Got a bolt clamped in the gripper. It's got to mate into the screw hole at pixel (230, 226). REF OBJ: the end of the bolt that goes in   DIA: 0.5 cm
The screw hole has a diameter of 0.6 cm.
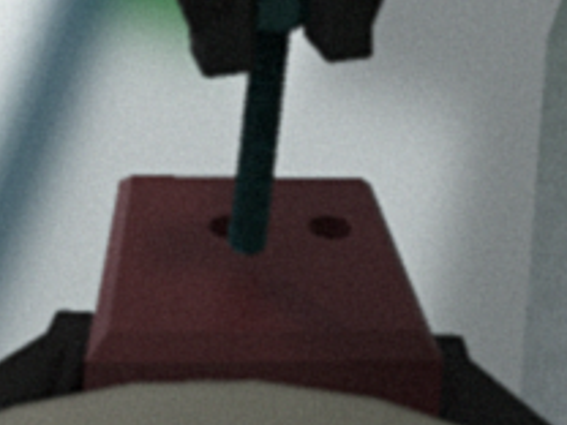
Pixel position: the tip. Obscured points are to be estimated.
(247, 244)
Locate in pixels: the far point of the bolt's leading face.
(247, 232)
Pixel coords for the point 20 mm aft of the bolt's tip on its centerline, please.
(264, 92)
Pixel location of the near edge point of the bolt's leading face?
(246, 256)
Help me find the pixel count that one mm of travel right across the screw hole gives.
7.4
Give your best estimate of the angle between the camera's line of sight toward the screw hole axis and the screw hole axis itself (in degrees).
59.9
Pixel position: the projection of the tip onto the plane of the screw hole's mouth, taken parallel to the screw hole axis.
(245, 265)
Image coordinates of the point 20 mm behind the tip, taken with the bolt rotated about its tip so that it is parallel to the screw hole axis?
(257, 88)
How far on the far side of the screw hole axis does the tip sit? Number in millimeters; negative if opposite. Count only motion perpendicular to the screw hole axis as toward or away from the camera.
-8.5
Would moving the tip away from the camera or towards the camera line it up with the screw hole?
Away
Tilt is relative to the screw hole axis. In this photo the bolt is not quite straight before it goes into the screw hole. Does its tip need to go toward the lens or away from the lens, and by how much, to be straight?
Toward the lens, 2.6°
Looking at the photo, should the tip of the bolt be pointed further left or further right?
It should be pointed further right.
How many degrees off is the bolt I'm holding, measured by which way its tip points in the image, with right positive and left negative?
-2.6°
